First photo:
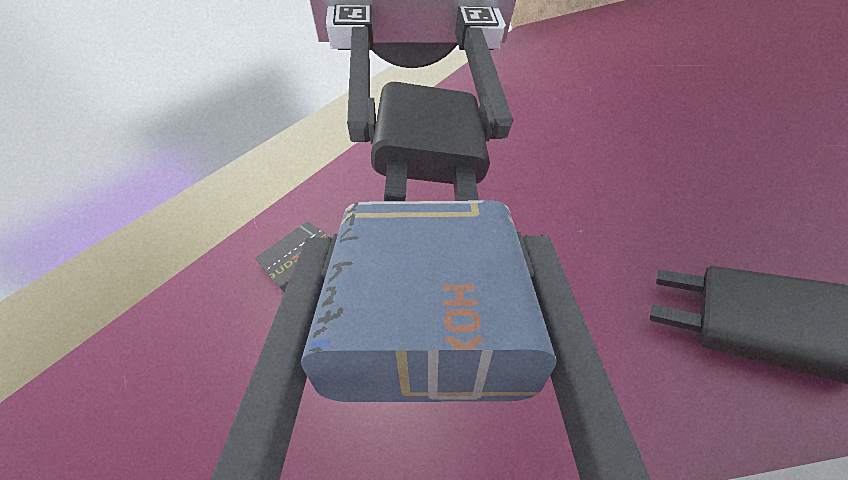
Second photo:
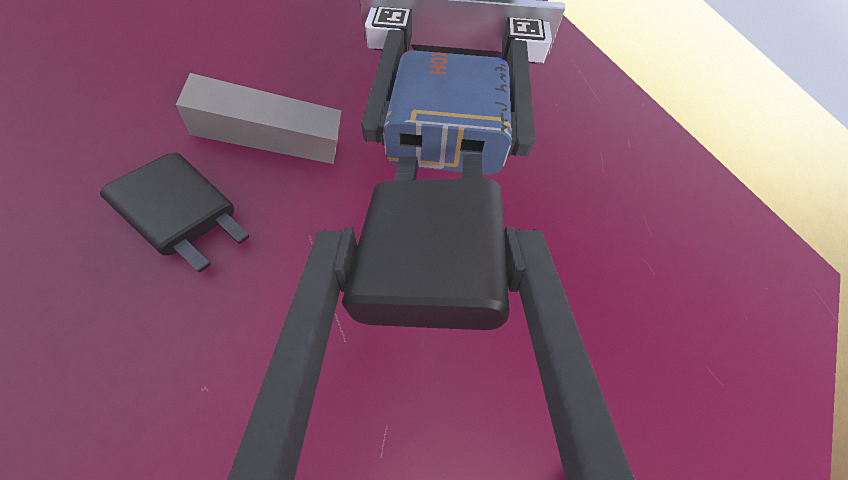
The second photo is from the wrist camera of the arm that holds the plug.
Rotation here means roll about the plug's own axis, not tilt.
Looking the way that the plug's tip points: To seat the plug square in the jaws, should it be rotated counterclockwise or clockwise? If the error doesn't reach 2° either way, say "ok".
Clockwise
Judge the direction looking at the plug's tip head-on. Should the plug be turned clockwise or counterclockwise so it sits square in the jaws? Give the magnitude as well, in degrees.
Counterclockwise, 7°
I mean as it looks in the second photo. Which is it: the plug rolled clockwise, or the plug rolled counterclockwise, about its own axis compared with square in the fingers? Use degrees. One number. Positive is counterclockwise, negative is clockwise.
+7
